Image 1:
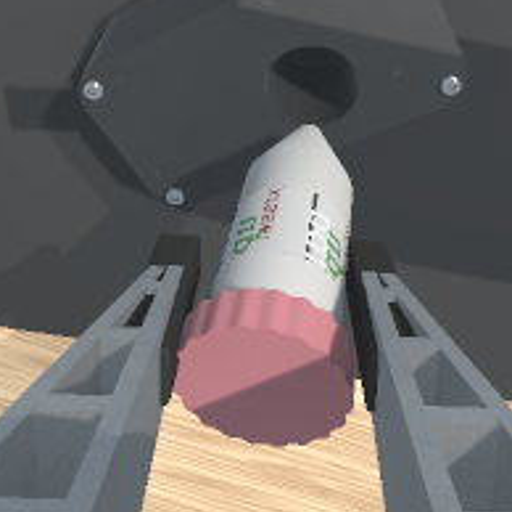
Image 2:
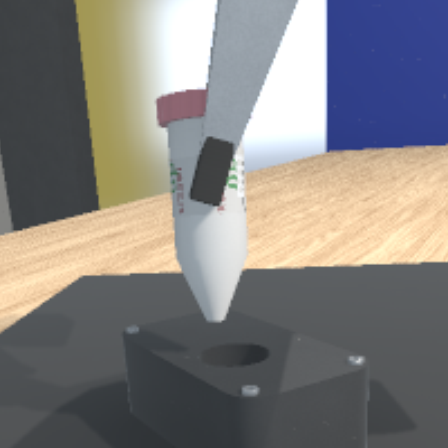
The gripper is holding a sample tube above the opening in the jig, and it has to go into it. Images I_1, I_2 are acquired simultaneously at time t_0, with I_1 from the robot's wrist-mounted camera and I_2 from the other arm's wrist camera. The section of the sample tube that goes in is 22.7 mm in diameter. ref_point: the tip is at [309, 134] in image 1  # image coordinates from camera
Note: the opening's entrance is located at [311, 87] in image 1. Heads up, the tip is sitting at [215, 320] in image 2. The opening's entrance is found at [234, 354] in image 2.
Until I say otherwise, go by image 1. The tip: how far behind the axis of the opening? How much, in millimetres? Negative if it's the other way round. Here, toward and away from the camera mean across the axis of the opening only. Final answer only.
5.4
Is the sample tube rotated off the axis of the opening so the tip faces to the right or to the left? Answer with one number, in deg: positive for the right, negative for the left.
7.4
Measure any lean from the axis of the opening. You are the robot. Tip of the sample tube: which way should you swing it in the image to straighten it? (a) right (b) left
b
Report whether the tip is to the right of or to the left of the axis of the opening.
left
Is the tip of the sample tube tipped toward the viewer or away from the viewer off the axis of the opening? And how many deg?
away, 1.1 degrees
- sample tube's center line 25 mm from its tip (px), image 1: [295, 204]
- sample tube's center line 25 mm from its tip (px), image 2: [211, 241]
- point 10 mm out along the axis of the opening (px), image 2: [232, 325]
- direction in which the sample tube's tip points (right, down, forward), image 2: [0.07, 0.97, 0.23]
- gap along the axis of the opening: 11.9 mm
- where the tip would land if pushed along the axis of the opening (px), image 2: [217, 355]
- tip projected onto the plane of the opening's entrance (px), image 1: [308, 105]
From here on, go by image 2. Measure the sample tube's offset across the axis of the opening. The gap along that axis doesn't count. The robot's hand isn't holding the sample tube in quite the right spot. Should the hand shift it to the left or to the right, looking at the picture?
It should shift it to the right.
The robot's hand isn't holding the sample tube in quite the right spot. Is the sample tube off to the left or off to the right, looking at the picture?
It's off to the left.
